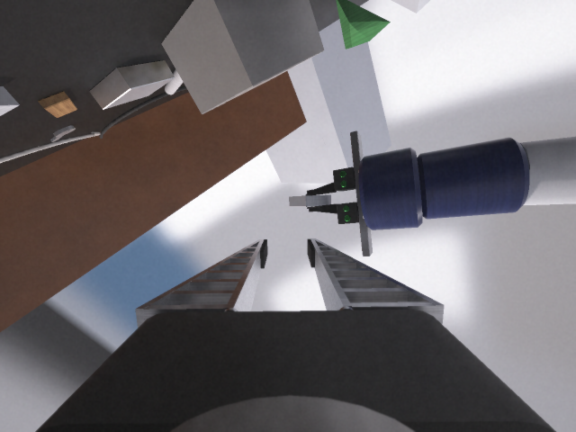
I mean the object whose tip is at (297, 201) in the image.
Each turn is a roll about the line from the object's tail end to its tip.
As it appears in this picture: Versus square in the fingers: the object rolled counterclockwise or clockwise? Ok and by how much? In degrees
5° clockwise
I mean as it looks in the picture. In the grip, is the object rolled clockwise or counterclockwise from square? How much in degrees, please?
5° clockwise
